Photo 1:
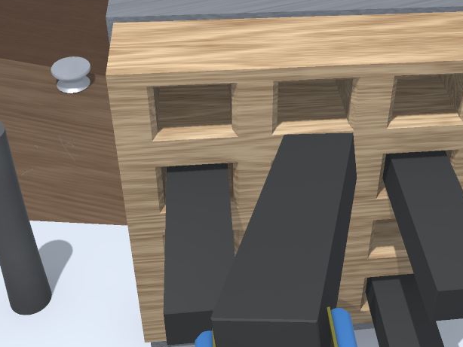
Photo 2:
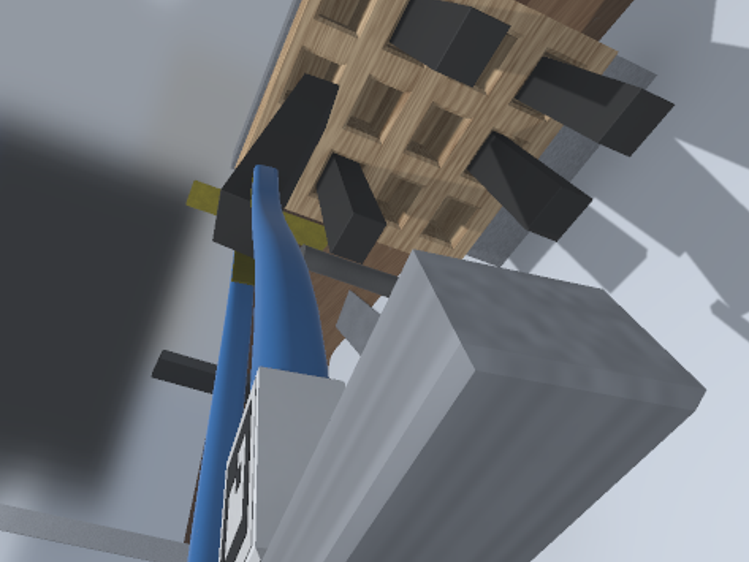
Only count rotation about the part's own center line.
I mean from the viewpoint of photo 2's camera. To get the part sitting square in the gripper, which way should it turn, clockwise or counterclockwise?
Counterclockwise
